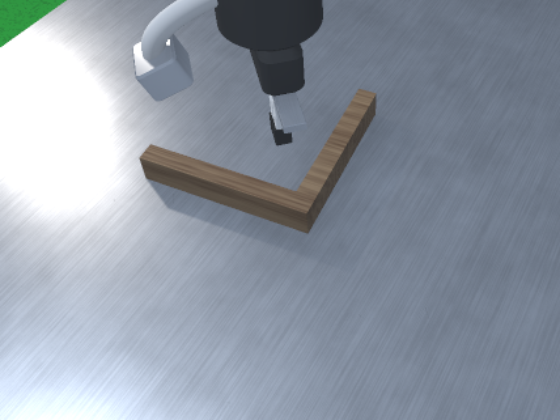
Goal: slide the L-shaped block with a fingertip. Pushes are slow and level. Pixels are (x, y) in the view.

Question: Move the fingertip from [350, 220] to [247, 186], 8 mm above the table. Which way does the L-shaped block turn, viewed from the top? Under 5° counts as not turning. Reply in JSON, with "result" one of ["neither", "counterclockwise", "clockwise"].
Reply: {"result": "clockwise"}
